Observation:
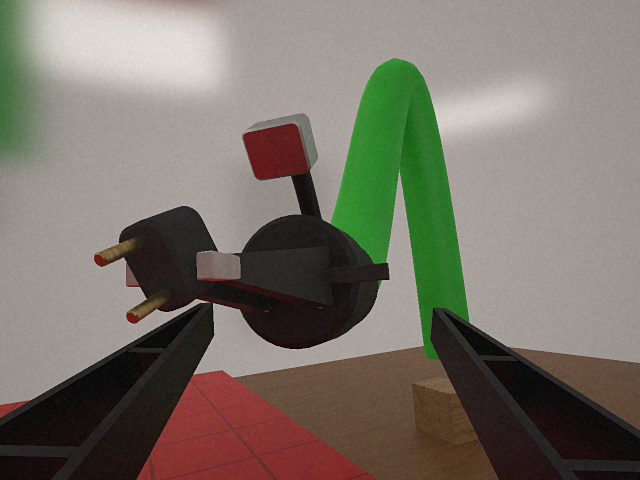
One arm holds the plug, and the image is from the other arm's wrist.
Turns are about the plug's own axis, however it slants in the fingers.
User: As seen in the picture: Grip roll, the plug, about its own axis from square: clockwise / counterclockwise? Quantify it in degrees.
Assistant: Counterclockwise, 14 degrees
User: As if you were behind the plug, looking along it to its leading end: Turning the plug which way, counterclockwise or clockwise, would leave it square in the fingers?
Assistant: Counterclockwise
